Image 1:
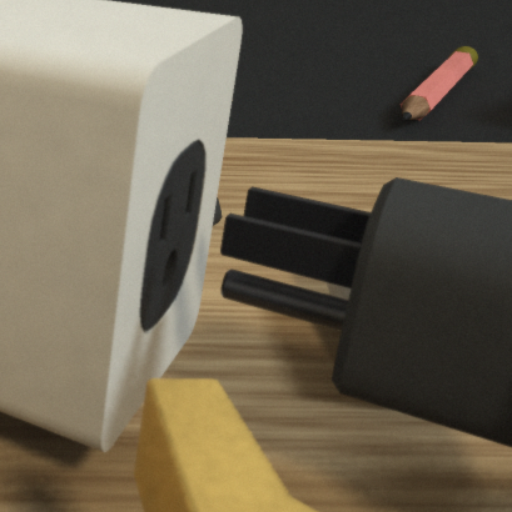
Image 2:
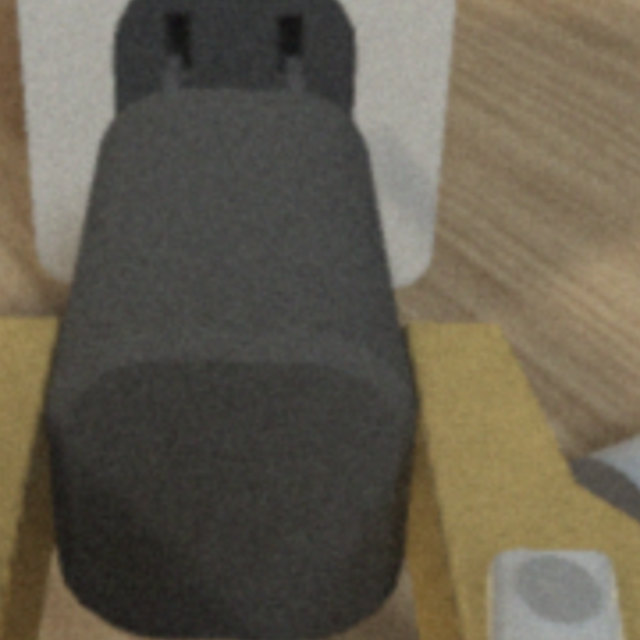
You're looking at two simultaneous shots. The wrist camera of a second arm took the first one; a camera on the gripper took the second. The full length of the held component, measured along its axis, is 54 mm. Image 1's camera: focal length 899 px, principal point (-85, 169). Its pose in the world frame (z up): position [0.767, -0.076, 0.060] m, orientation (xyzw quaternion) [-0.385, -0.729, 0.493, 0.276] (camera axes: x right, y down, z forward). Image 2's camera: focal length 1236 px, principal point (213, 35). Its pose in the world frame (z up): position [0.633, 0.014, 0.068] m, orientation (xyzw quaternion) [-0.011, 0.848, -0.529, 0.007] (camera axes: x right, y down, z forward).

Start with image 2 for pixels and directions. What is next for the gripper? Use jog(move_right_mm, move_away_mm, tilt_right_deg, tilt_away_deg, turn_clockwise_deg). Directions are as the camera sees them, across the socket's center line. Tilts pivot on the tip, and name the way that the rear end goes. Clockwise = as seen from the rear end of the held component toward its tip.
jog(0.0, 0.2, 0, 0, 0)
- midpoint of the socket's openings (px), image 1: (174, 236)
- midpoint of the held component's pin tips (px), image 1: (229, 249)
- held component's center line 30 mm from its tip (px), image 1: (449, 305)
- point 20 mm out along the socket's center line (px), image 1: (306, 270)
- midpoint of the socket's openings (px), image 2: (234, 86)
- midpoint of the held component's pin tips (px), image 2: (233, 122)
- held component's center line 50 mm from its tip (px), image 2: (230, 464)
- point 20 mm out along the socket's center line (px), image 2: (233, 179)
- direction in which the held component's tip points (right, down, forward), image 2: [0.02, -0.44, 0.90]
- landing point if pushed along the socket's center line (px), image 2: (233, 84)
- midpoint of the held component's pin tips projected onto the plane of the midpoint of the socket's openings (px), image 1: (174, 235)
